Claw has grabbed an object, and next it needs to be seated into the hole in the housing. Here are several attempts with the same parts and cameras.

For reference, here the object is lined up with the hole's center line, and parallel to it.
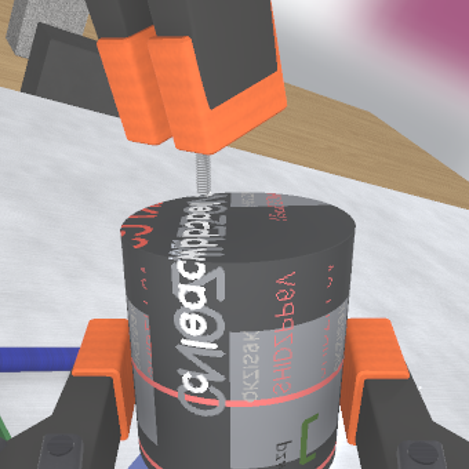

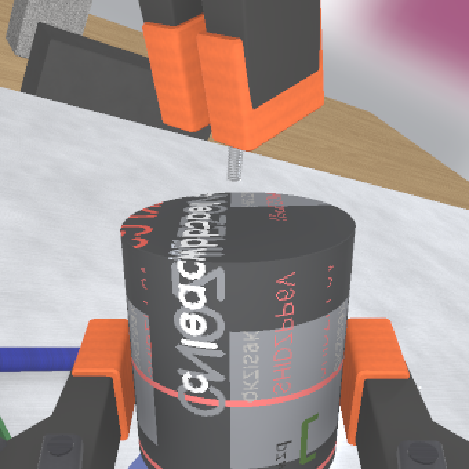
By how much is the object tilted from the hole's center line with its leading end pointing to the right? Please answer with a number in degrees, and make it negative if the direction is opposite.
-4
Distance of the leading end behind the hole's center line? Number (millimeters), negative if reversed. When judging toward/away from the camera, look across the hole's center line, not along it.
5.1
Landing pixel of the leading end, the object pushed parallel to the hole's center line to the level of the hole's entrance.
[233, 217]

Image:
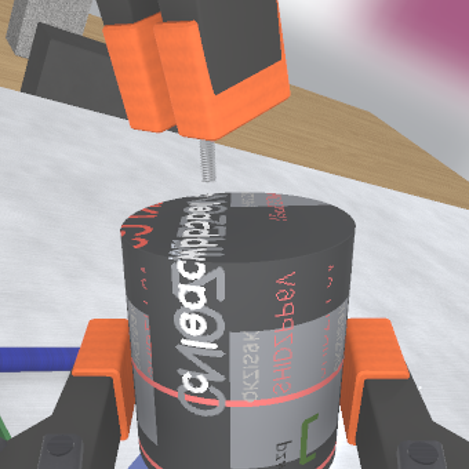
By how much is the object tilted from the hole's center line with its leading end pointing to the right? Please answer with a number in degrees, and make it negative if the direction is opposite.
2
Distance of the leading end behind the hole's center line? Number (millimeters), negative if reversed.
2.1
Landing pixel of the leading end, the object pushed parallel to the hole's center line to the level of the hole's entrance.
[209, 222]

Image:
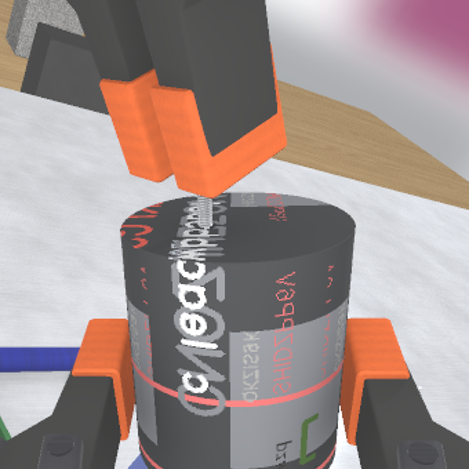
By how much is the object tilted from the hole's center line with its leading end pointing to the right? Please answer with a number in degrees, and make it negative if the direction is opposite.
0
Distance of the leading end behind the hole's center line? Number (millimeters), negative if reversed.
-0.2
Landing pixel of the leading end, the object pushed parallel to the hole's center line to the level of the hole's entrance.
[205, 226]

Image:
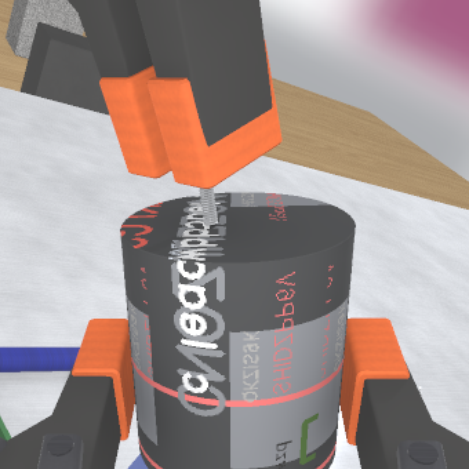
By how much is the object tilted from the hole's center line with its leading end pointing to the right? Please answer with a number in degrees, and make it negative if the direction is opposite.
7
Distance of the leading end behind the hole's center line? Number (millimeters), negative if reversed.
0.6
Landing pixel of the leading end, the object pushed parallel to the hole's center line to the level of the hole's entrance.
[211, 224]

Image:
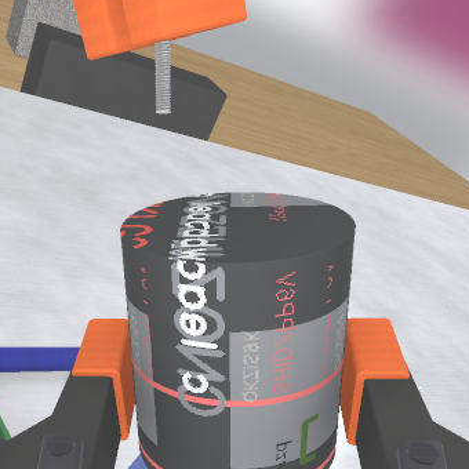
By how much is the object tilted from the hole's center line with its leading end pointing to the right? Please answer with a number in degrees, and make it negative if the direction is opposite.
-2
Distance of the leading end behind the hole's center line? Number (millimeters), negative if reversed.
3.0
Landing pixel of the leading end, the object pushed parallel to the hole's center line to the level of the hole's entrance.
[168, 223]

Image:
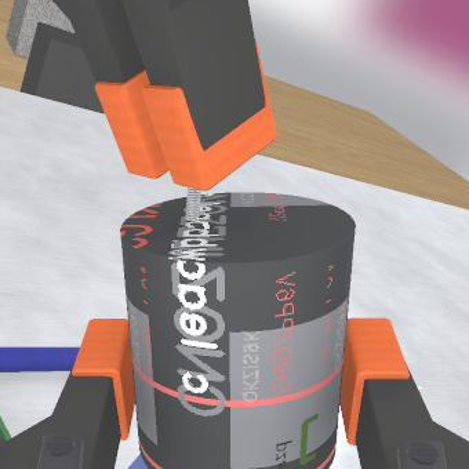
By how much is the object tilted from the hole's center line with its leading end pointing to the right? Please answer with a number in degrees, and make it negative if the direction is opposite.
-6
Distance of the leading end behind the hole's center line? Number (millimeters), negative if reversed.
4.2
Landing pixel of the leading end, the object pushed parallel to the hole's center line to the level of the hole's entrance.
[192, 220]

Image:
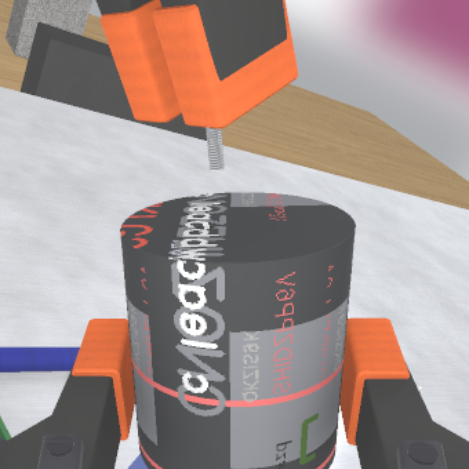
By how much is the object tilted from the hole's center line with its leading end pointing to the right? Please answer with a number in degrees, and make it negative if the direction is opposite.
4
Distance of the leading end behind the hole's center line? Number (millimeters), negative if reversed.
0.0
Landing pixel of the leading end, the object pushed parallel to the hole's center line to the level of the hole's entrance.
[218, 225]
